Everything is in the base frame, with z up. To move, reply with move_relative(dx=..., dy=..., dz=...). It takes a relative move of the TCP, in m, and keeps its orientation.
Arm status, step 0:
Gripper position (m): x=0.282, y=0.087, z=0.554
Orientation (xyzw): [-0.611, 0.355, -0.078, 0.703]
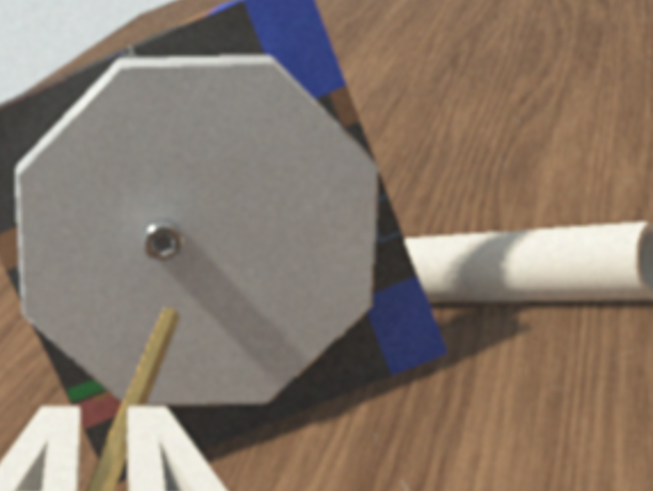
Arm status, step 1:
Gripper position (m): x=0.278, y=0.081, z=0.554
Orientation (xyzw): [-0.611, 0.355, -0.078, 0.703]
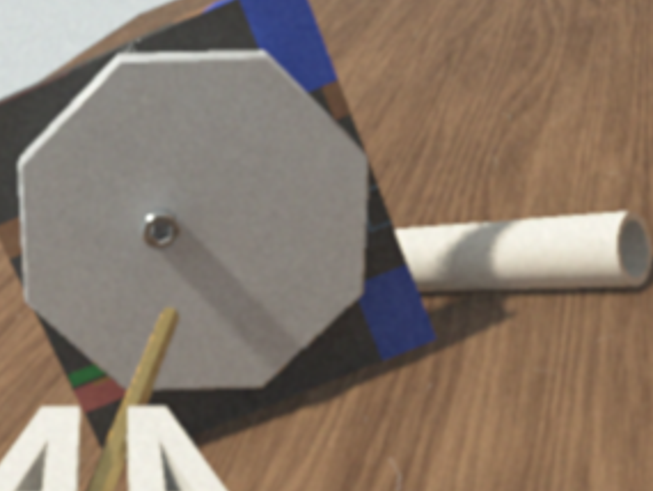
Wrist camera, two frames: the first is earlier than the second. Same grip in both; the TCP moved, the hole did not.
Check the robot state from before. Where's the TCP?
x=0.278, y=0.081, z=0.554

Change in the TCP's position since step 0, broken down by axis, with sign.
x=-0.004, y=-0.006, z=0.000

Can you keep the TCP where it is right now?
move_relative(dx=0.000, dy=0.000, dz=0.000)
